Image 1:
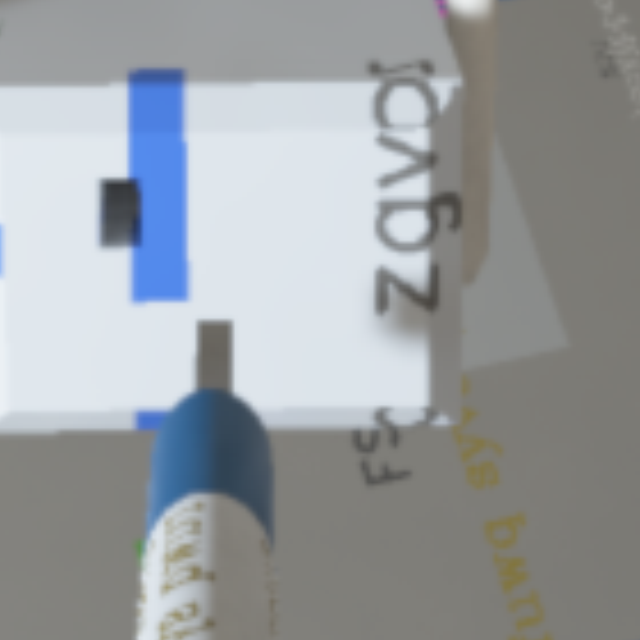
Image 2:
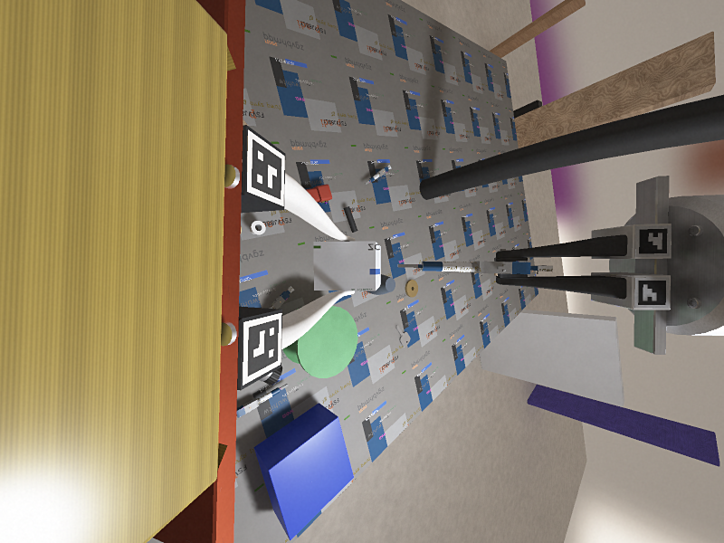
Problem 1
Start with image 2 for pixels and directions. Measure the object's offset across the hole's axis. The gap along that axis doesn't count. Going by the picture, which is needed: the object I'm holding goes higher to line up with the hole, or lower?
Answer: lower
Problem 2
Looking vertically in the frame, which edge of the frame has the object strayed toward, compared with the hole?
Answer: The top edge
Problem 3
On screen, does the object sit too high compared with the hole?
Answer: Yes
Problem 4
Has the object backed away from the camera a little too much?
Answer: Yes
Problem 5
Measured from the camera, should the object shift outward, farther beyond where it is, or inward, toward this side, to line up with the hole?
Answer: Inward
